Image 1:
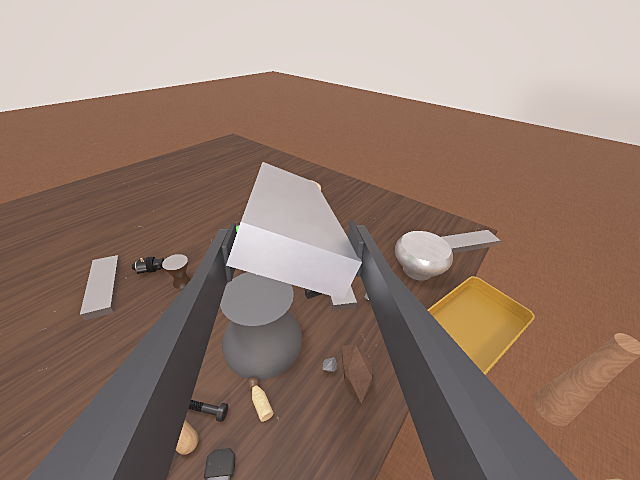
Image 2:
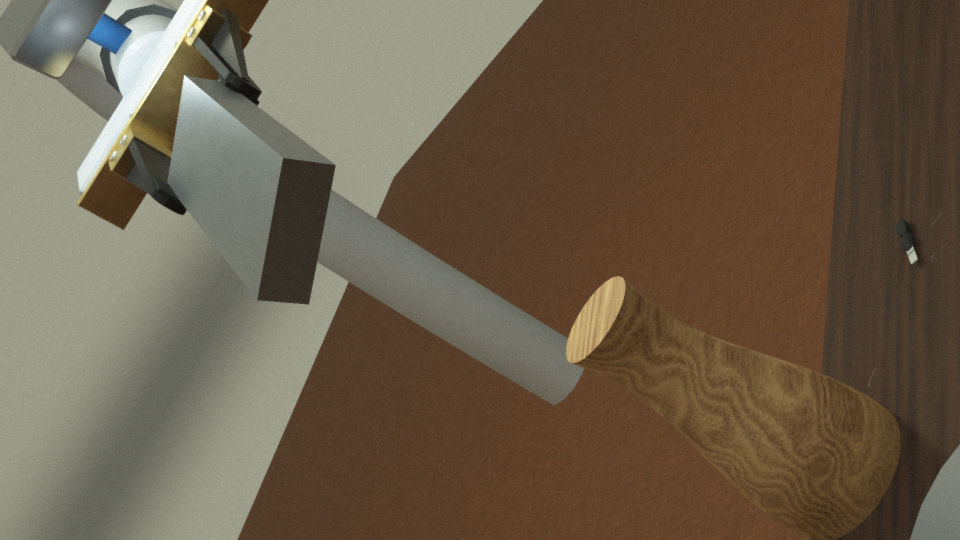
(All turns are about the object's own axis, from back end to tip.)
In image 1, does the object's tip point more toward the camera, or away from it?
Away

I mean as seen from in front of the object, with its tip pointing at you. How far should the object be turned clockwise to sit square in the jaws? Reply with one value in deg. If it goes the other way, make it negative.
+22
